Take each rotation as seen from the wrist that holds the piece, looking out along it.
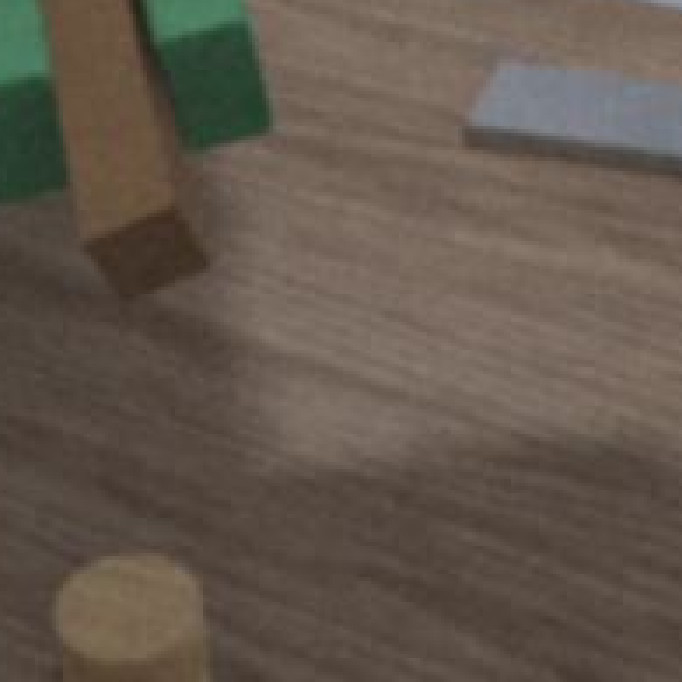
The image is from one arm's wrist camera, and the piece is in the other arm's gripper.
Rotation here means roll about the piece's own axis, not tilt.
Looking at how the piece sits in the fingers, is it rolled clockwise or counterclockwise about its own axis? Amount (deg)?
11 degrees clockwise
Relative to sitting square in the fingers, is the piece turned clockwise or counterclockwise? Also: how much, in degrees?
11 degrees clockwise
